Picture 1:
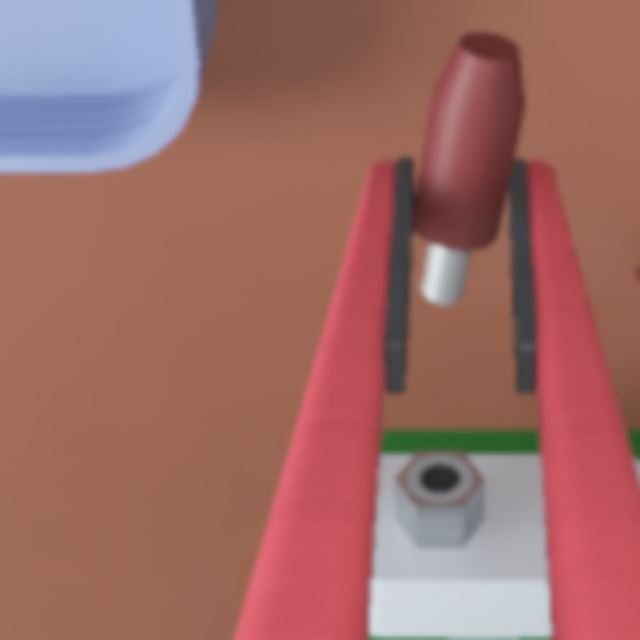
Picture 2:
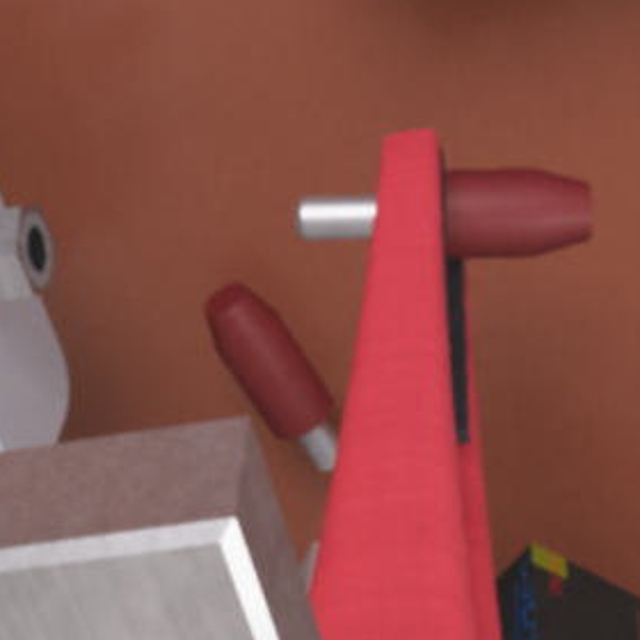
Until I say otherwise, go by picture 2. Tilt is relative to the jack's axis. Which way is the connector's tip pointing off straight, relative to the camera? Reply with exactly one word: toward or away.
toward

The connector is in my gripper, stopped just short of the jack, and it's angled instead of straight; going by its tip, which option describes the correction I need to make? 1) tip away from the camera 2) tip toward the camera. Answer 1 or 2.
1

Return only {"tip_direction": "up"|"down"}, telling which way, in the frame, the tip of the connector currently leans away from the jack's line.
{"tip_direction": "up"}

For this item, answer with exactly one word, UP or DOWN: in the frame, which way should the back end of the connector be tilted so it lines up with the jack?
UP
